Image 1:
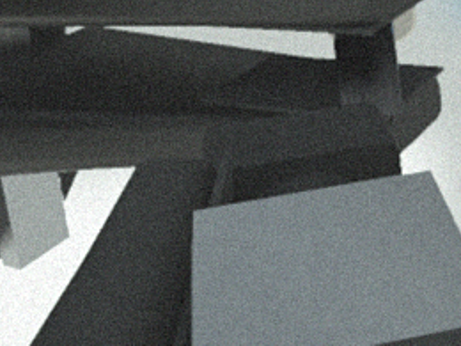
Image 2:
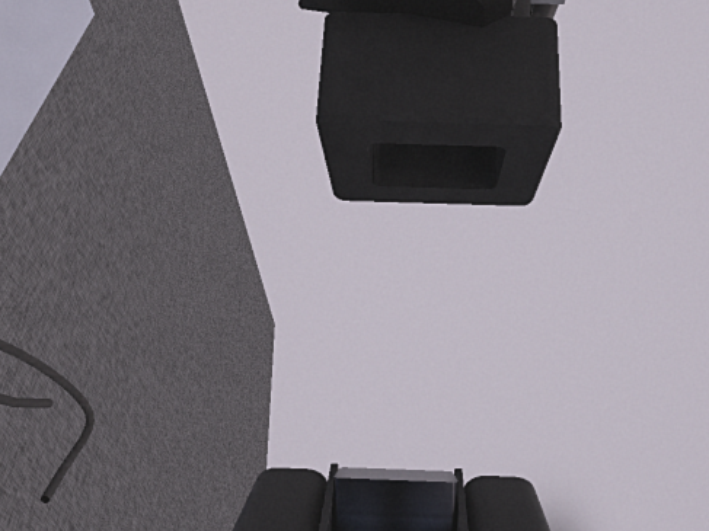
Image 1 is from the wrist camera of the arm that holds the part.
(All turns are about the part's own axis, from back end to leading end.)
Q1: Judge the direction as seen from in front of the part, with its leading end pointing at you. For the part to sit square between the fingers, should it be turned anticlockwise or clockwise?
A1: anticlockwise
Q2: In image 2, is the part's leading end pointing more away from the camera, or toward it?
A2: toward
